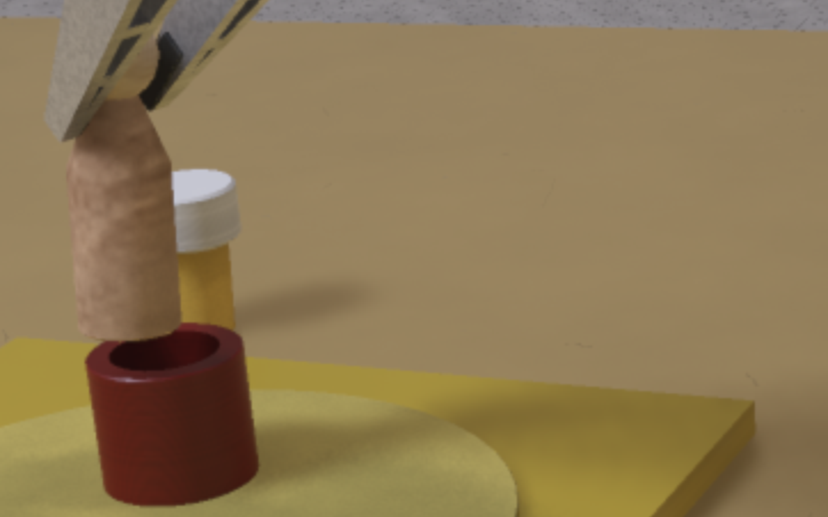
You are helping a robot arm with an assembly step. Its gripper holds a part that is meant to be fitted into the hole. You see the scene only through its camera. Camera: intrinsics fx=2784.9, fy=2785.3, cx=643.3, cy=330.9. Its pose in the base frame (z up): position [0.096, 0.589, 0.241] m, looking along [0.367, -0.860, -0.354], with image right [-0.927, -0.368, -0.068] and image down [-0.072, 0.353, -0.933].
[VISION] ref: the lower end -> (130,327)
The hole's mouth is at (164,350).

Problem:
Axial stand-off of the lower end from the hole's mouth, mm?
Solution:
8 mm
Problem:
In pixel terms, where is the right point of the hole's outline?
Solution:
(219,342)
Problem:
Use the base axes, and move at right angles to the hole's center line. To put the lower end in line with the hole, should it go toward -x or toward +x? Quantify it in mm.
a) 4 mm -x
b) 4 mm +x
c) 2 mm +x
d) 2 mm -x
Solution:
d
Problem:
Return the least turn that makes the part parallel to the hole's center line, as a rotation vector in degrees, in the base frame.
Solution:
[-5, 1, 0]
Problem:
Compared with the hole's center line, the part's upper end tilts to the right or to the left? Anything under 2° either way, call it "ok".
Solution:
right
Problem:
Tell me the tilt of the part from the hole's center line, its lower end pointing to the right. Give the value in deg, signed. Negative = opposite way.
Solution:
-4
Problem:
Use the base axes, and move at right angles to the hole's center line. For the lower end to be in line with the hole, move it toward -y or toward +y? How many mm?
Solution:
8 mm -y
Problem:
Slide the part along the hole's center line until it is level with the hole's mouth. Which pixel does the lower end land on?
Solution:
(135,364)
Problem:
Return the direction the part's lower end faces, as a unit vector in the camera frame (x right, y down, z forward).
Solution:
[0.01, 0.96, 0.29]
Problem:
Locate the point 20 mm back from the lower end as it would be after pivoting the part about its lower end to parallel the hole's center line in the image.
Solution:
(117,234)
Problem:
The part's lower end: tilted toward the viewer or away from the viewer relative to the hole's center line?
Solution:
toward
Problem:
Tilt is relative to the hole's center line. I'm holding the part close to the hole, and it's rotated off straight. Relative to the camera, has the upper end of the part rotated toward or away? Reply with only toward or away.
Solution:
away
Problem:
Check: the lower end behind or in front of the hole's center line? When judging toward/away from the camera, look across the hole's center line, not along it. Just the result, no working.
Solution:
in front
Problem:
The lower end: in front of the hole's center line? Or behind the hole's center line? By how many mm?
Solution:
6 mm in front
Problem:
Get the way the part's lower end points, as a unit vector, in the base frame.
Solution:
[0.02, 0.08, -1.00]
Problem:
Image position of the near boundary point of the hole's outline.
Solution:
(167,369)
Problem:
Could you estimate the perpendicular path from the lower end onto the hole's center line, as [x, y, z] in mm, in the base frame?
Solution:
[-1.9, -8.3, 0.0]
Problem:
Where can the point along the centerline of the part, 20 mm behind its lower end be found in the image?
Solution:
(123,232)
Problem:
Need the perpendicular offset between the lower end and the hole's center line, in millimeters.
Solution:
9
